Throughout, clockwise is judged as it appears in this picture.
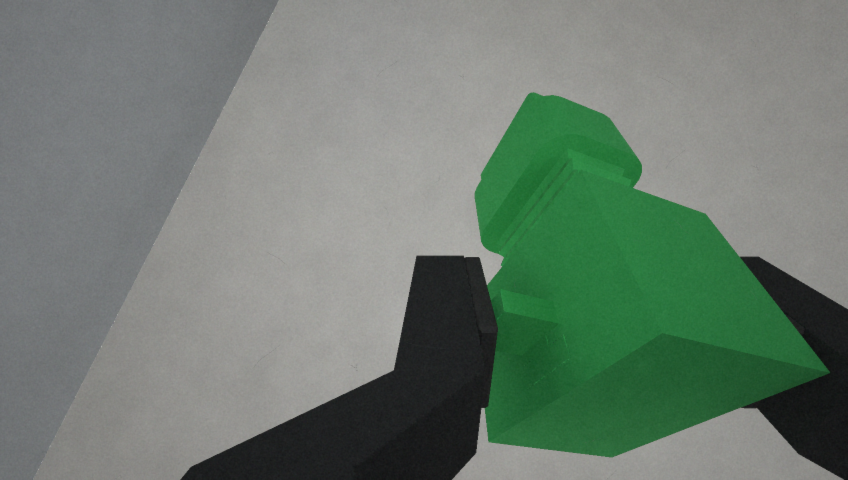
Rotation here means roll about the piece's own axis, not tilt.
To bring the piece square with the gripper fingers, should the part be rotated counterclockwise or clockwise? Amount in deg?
counterclockwise, 20 deg
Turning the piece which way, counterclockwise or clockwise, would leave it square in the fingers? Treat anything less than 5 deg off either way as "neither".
counterclockwise
